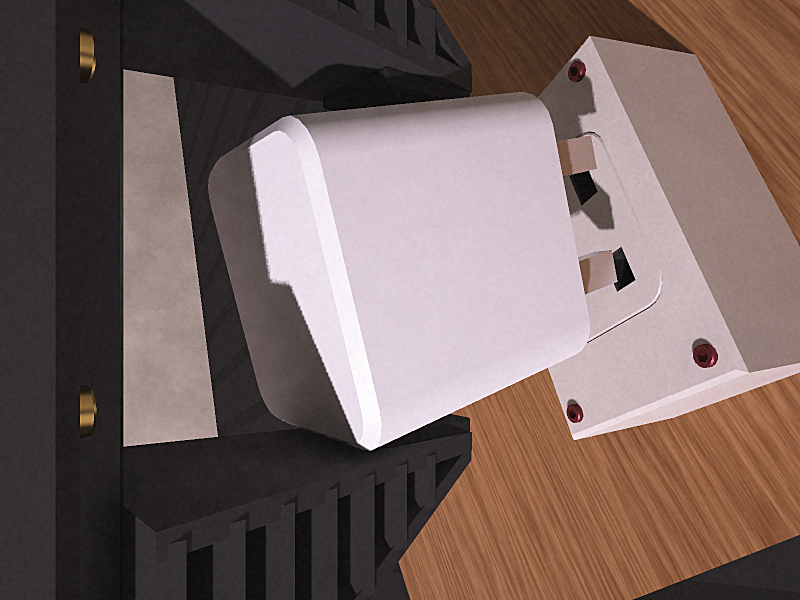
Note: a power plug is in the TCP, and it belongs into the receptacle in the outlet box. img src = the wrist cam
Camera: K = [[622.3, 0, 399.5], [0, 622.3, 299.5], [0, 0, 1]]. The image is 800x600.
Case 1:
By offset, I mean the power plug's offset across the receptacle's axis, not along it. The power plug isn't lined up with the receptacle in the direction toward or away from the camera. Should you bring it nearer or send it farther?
Farther
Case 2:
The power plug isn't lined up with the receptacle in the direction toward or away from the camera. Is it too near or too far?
Too near
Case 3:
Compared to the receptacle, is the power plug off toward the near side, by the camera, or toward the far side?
Toward the near side, 11.4 mm.
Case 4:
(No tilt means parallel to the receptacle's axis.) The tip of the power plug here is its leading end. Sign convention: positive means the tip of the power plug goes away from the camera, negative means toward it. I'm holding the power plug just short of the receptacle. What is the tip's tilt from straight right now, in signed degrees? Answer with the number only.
7
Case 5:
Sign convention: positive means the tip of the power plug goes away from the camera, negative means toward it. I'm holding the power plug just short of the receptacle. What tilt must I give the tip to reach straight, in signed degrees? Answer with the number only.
-7
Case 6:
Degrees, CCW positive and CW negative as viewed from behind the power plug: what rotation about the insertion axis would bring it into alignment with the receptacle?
25°
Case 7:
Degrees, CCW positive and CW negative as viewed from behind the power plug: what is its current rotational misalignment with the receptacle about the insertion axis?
-25°
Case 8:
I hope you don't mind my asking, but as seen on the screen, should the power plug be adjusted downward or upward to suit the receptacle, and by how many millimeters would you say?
Downward, 6.5 mm
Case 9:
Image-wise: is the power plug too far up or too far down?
Too far up
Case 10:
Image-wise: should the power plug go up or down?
Down
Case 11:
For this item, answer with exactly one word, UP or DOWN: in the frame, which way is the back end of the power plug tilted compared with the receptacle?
DOWN
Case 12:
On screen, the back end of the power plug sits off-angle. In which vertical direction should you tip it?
Up
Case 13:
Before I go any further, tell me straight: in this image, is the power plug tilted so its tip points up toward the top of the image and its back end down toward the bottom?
Yes
